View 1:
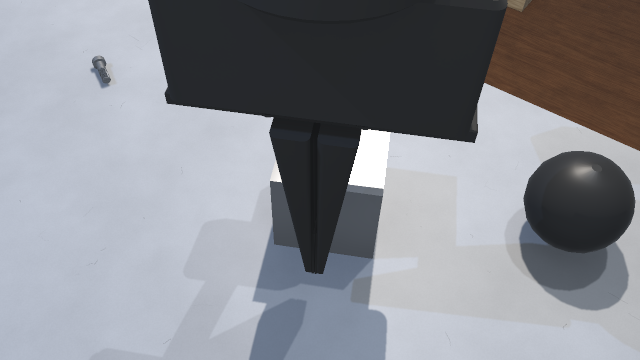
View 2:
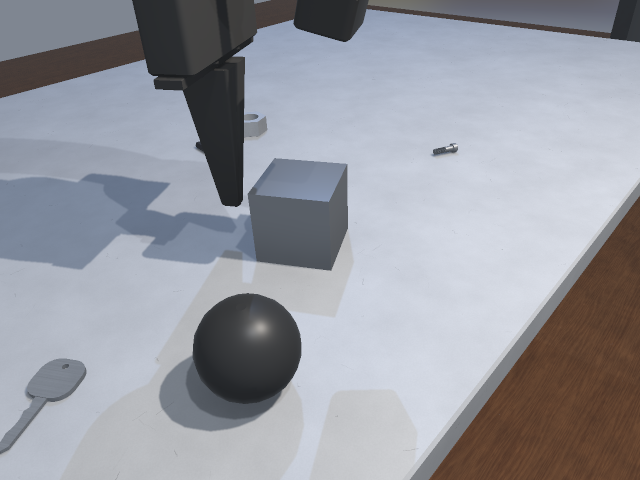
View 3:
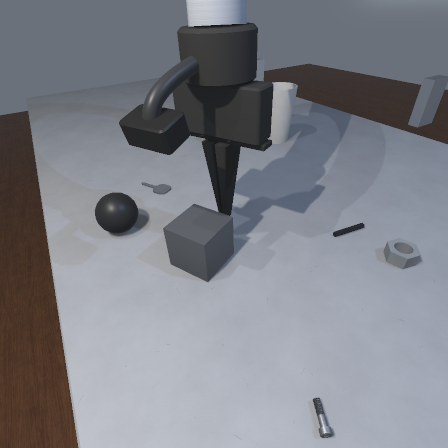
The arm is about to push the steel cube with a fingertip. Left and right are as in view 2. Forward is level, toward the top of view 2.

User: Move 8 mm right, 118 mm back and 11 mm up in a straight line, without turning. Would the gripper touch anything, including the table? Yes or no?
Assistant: No
